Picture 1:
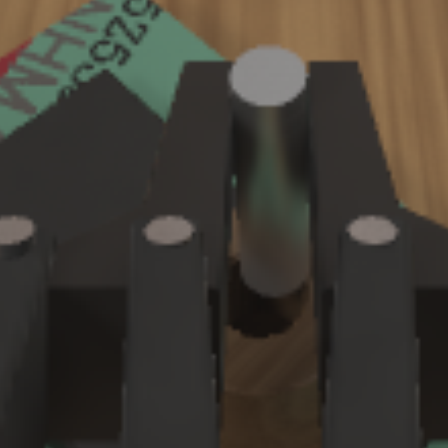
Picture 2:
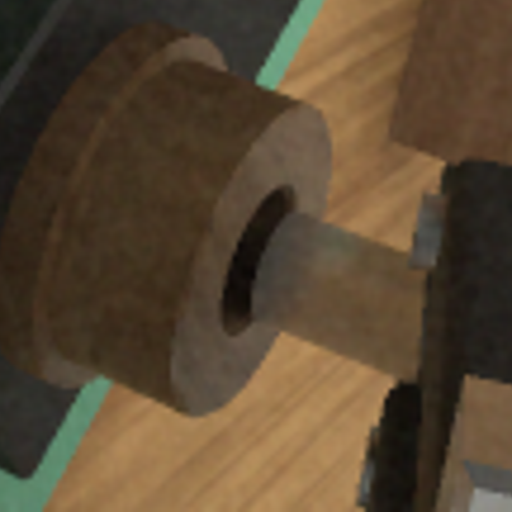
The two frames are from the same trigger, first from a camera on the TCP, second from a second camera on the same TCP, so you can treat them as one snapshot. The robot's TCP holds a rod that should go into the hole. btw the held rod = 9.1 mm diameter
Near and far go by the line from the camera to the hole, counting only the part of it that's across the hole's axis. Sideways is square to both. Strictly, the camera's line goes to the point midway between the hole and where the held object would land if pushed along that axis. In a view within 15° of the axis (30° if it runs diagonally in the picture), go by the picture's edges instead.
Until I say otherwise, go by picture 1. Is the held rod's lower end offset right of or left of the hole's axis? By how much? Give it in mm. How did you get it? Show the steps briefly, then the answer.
Leading end at [275, 262], hole at [260, 291]
Gap along the axis ≈ 0.3 mm
Pushed straight in, it lands at [274, 264]
Its miss has a component of 14.4 px right
Scale that way ≈ 7.85 px/mm
Offset = 14.4 / 7.85 = 1.8 mm
Answer: Right, 1.8 mm

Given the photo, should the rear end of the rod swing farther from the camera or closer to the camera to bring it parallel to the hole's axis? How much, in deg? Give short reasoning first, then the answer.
Leading end at [275, 262]
30 mm back along its center line: [268, 85]
If it were straight, that would be at [275, 85]
The difference has a component of 0.0 px closer to the camera
At about 6.61 px/mm, that's 0.0 / 6.61 = 0.0 mm
Its rear end leans asin(0.0 / 30) = 0° that way
Answer: 0 degrees

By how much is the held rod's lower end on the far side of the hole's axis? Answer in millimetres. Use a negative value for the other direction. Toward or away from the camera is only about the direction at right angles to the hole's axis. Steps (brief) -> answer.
Picture 1: leading end at [275, 262], hole at [260, 291]
Picture 2: leading end at [278, 266], hole at [260, 259]
Let g be the gap along the axis, d the offset away from picture 1's camera, and s the offset to the right in picture 1
s ≈ 1.8 mm
In picture 1 it looks 3.1 mm out along the axis: 0.6 g + 0.8 d - 0.01 s = 3.1
In picture 2 it looks 1.7 mm out along the axis: 0.94 g + 0.31 d + 0.16 s = 1.7
Solving: g = 0.3 mm, d = 3.7 mm
Answer: 3.7

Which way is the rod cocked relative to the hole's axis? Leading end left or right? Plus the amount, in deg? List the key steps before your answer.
Leading end at [275, 262]
30 mm back along its center line: [268, 85]
If it were straight, that would be at [275, 85]
The difference has a component of 6.5 px left
At about 8.33 px/mm, that's 6.5 / 8.33 = 0.8 mm
Its rear end leans asin(0.8 / 30) = 2° that way, so its leading end points right
Answer: Right, 2 degrees

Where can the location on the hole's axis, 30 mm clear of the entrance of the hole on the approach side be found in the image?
[259, 112]

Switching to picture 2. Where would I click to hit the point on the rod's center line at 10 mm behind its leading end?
[383, 307]

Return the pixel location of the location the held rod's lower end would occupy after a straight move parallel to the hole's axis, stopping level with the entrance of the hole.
[276, 265]
